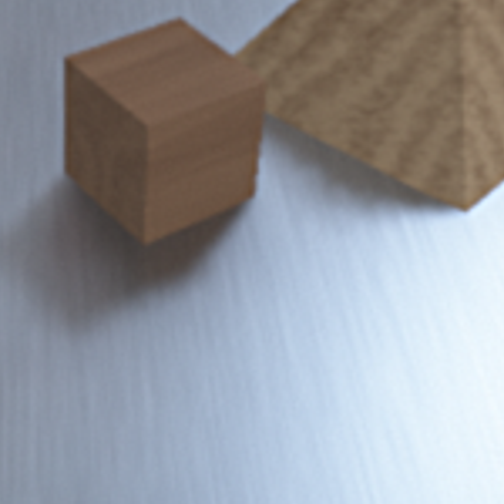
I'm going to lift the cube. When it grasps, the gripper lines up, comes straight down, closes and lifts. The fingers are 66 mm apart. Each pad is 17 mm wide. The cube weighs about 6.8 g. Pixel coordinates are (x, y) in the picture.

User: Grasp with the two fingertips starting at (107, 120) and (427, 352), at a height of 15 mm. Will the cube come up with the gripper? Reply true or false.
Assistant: false
